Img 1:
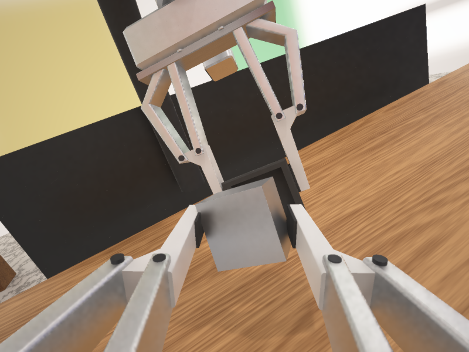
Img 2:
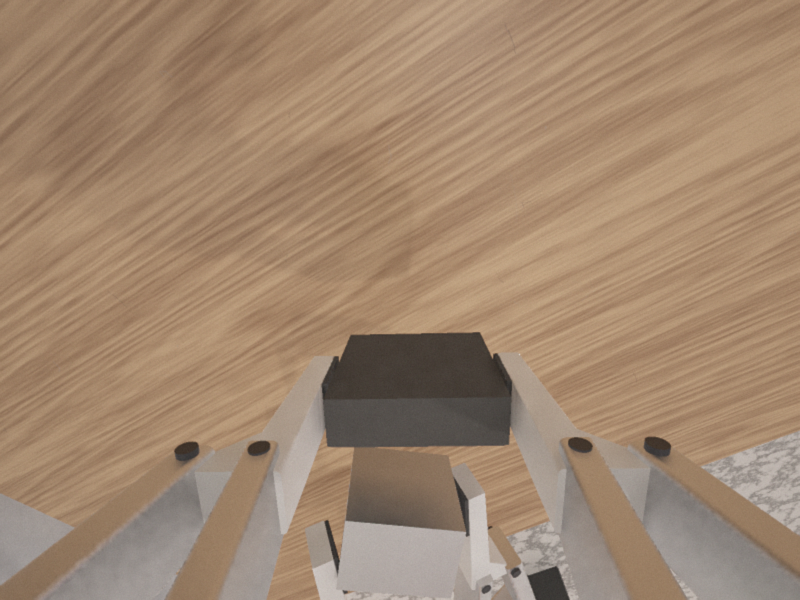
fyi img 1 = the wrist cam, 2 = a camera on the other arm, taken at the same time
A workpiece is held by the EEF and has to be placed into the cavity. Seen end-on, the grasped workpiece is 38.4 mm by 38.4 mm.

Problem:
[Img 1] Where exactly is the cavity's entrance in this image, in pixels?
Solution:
(265, 201)

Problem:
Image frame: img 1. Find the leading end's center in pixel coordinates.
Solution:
(252, 214)

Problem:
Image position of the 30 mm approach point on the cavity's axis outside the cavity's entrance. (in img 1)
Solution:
(262, 211)

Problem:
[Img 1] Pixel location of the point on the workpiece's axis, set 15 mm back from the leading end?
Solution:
(245, 223)

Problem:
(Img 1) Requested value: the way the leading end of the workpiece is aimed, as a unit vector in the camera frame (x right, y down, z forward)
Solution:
[0.34, -0.16, 0.93]

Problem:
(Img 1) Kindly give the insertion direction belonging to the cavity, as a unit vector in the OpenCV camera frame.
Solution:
[0.19, -0.09, 0.98]

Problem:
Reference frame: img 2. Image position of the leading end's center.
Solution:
(403, 483)

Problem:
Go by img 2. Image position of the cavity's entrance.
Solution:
(418, 405)

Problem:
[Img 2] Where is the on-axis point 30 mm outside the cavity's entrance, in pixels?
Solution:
(420, 481)

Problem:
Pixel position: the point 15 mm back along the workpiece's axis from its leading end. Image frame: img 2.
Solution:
(397, 517)

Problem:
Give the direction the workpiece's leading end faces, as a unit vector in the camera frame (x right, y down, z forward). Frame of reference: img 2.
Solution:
[0.14, -0.95, -0.26]

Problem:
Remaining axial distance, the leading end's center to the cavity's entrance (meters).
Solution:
0.0308 m

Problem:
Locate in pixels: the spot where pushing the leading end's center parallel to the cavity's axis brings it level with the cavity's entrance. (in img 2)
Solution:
(401, 406)

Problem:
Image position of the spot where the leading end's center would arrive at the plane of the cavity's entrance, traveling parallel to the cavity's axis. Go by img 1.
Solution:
(257, 204)

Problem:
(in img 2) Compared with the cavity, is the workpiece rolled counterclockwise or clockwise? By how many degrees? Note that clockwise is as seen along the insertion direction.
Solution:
4 degrees clockwise

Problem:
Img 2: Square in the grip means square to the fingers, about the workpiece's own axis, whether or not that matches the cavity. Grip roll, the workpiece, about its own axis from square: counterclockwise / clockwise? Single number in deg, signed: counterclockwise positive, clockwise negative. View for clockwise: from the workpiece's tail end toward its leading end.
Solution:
+19

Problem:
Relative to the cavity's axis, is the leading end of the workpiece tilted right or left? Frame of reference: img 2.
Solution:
right

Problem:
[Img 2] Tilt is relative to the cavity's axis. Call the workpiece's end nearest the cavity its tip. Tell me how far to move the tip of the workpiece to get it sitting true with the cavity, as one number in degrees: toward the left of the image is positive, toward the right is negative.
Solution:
10°

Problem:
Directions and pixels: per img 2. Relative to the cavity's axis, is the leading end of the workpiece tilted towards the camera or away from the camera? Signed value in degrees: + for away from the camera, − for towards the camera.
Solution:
-1

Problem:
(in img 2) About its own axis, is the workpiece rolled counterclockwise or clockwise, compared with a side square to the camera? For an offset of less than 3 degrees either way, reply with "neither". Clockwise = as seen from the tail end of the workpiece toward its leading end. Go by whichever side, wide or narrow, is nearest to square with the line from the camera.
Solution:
clockwise

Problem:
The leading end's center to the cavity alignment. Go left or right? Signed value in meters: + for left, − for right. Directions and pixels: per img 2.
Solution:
-0.0059

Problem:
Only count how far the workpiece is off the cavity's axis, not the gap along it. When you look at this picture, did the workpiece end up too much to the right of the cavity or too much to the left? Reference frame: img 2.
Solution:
left

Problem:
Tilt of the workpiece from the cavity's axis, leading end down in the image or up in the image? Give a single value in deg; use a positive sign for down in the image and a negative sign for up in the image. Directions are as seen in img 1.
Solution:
-4

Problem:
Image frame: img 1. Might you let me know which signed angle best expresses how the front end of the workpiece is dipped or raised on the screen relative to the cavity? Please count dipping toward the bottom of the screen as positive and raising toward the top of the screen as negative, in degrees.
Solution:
-4°

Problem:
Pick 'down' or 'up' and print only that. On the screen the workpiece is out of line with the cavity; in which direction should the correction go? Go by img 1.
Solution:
up

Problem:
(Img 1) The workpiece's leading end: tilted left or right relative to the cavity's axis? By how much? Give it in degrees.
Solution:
9 degrees right

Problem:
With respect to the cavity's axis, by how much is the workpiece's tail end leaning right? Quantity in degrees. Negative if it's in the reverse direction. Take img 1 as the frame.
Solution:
-9
